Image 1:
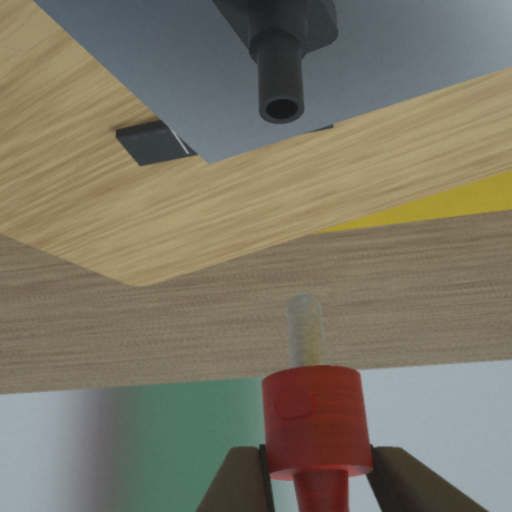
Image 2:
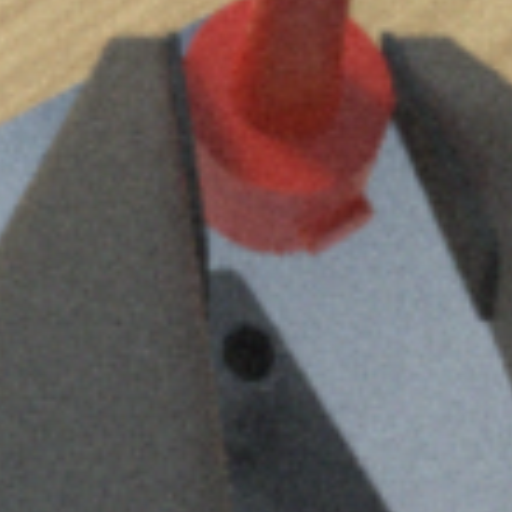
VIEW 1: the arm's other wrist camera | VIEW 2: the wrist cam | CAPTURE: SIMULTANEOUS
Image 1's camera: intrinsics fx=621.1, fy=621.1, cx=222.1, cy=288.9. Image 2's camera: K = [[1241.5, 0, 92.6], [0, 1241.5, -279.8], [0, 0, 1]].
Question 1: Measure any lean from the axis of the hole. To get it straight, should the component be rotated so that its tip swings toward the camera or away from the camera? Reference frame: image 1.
Toward the camera

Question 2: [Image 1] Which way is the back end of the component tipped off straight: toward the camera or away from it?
The back end is tipped toward the camera.

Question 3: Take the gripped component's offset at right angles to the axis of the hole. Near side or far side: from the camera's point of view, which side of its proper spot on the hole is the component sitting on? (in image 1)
Far side

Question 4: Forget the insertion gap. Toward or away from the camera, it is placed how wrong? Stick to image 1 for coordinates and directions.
Too far away from the camera

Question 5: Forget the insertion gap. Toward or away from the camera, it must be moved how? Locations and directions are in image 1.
Toward the camera

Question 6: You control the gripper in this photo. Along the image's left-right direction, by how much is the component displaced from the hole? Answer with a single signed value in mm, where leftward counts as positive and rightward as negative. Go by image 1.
-2 mm

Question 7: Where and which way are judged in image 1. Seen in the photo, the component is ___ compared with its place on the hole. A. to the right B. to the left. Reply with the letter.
A

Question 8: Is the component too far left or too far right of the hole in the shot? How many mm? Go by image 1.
Right, 2 mm

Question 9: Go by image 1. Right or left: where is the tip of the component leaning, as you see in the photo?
left

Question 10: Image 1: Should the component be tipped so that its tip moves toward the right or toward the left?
Its tip should move toward the right.
